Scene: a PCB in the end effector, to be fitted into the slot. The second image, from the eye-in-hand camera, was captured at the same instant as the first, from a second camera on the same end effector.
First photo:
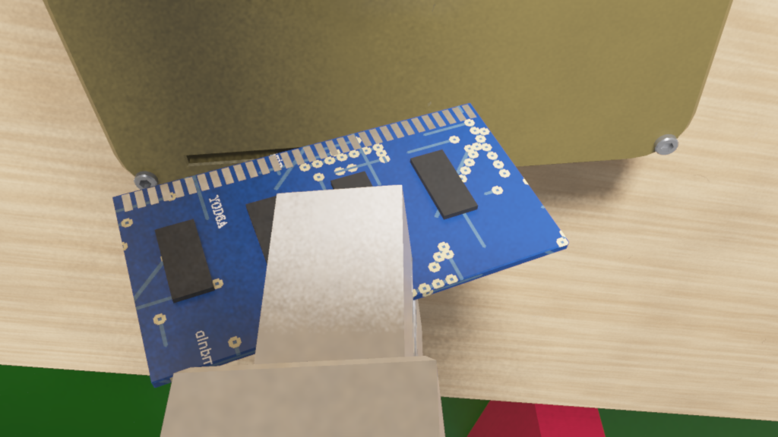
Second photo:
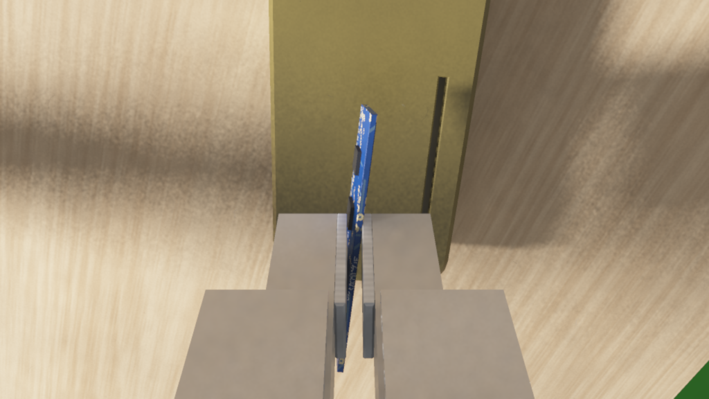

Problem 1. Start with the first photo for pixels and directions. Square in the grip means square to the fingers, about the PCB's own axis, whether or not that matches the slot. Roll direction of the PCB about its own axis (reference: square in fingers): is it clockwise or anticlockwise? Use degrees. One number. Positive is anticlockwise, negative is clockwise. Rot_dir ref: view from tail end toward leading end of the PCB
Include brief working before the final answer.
Across its leading end, its midline runs from (120, 197) to (463, 106)
Square in the fingers, that would run from (128, 212) to (464, 91)
So it's rolled about 7° clockwise
Answer: -7

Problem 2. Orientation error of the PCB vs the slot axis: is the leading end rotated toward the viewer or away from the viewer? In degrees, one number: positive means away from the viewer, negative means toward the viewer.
-3

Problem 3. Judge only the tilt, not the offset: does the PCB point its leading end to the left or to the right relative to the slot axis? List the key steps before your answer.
Leading end at (303, 149)
10 mm back along its center line: (322, 190)
If it were straight, that would be at (300, 189)
The difference has a component of 21.8 px to the right
At about 6.22 px/mm, that's 21.8 / 6.22 = 3.5 mm
Its tail end leans asin(3.5 / 10) = 20° that way, so its leading end points to the left
Answer: left

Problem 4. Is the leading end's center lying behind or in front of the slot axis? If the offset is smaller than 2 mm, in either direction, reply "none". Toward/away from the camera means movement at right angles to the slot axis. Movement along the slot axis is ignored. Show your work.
The first photo: leading end at (303, 149), slot at (330, 150)
The second photo: leading end at (350, 214), slot at (430, 172)
Let g be the gap along the axis, d the offset away from the first photo's camera, and s the offset to the right in the first photo
s ≈ -5.1 mm
In the first photo it looks -0.1 mm out along the axis: 0.66 g + 0.76 d + 0.02 s = -0.1
In the second photo it looks -23.7 mm across the axis (right is positive): 0.95 d + 0.33 s = -23.7
Solving: g = 26.7 mm, d = -23.2 mm
Answer: in front

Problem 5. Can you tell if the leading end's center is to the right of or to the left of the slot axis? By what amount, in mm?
left, 5.1 mm

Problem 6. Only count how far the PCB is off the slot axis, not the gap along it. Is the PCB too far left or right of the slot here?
left

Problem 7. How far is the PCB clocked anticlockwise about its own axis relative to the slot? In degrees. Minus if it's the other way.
-4

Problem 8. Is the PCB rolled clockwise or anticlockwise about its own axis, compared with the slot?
clockwise
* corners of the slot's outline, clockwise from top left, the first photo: (187, 156), (472, 136), (472, 144), (190, 164)
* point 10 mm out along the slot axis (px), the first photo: (329, 181)
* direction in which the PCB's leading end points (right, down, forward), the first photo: [-0.38, -0.73, 0.57]
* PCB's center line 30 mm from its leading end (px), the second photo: (355, 243)
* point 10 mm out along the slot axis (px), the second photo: (431, 188)
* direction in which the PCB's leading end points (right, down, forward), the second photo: [-0.05, -0.21, 0.98]
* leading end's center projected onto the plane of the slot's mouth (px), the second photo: (356, 169)
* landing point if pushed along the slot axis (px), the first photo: (309, 60)
